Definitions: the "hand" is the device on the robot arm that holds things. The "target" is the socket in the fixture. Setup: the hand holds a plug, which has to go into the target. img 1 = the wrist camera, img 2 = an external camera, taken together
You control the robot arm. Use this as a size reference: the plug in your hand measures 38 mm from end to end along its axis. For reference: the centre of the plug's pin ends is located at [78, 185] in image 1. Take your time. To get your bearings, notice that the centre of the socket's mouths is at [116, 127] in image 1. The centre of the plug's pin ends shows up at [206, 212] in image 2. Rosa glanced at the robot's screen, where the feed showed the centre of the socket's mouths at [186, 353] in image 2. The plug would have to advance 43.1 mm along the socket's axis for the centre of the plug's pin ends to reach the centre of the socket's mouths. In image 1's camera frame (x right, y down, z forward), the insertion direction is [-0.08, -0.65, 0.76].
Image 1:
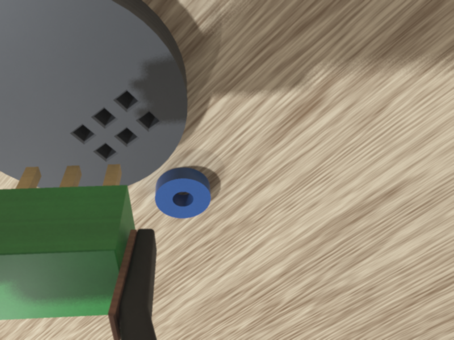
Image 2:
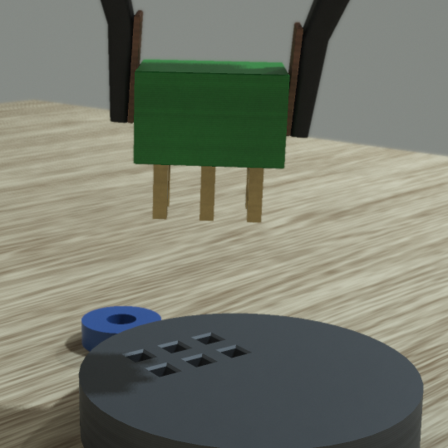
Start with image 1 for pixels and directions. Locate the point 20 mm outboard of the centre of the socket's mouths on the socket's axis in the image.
[110, 159]
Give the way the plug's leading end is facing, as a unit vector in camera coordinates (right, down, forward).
[-0.06, -0.62, 0.79]
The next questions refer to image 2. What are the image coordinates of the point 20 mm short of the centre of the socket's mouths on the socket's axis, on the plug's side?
[186, 285]
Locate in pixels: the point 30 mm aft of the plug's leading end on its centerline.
[210, 99]
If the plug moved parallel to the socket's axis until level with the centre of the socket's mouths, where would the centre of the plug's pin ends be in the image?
[206, 365]
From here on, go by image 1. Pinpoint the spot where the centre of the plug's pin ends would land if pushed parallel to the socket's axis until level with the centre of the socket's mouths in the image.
[97, 109]
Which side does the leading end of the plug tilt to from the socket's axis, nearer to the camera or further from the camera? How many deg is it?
further, 1.8 degrees
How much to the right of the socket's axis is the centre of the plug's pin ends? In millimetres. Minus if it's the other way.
-8
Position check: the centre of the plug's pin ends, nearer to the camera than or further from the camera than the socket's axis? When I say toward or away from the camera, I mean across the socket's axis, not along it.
nearer
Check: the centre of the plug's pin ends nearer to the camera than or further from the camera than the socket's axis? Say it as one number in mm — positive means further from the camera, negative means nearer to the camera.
-6
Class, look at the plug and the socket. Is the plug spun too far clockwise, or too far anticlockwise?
clockwise
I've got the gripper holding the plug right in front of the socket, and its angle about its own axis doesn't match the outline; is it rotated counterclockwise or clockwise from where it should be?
It's rotated 37.0° clockwise from where it should be.
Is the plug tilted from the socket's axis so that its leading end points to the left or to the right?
right
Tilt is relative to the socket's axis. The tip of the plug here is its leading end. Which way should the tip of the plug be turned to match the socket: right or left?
Left
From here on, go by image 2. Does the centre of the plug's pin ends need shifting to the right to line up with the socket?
no
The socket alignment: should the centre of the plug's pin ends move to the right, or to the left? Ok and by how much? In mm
left, 5 mm
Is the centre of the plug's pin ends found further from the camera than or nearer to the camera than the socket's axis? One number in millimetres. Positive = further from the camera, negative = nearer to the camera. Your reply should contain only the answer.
-9
